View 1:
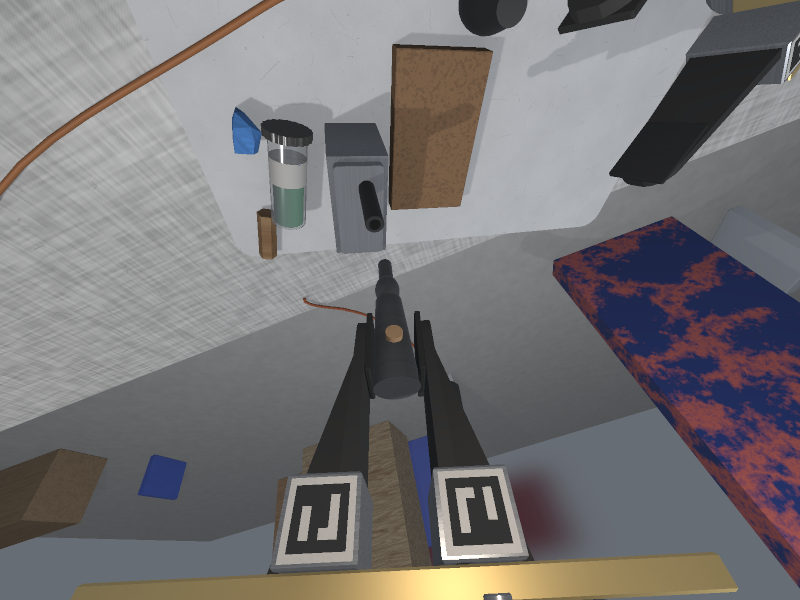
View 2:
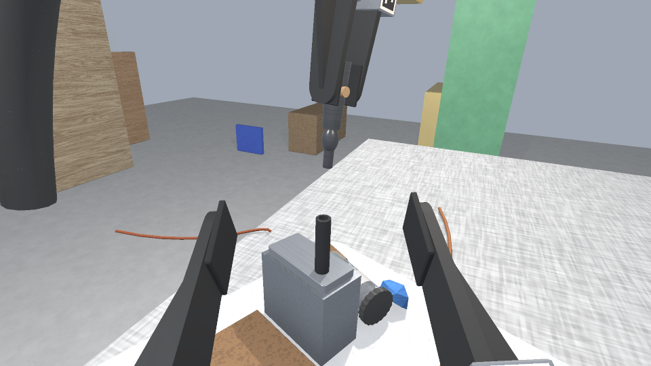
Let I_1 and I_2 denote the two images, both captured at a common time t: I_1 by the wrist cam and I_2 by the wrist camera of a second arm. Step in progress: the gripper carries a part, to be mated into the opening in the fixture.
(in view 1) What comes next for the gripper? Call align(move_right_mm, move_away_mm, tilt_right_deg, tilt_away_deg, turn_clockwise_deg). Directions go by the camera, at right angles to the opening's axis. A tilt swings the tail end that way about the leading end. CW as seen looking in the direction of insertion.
align(-0.3, 2.0, 5, 1, 0)
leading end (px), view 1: x=384, y=264
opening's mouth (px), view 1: x=374, y=224
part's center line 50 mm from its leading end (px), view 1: x=393, y=350
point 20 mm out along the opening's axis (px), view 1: x=379, y=245
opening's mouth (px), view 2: x=323, y=217
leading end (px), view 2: x=327, y=167
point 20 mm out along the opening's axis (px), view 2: x=324, y=191
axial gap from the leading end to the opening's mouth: 38.0 mm
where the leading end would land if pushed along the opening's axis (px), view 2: x=325, y=218
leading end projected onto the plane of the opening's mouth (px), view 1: x=374, y=221
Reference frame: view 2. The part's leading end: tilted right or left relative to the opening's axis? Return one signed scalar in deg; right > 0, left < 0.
-3
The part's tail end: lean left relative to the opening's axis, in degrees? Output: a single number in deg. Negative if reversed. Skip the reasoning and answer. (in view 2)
-3
